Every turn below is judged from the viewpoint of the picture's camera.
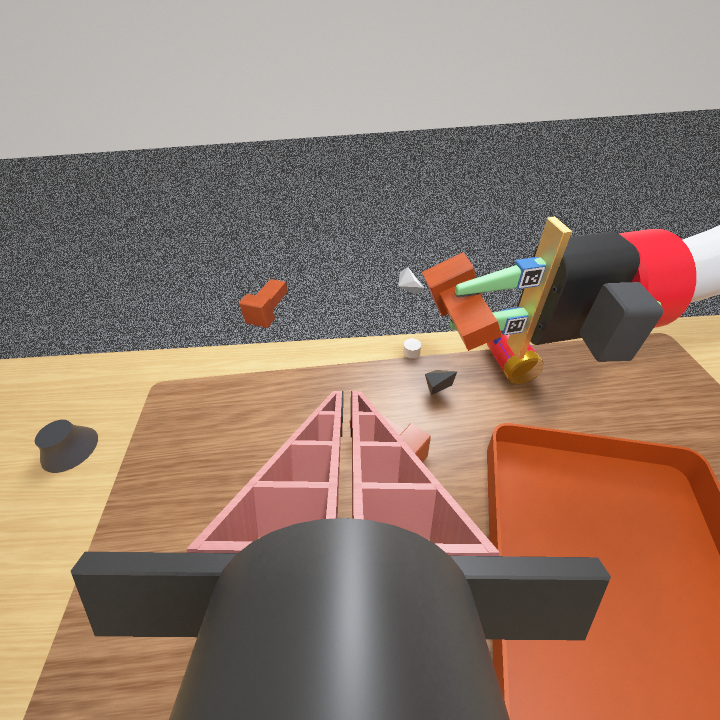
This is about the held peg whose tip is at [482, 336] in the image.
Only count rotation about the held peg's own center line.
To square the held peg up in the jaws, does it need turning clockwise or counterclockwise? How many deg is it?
22.4° clockwise
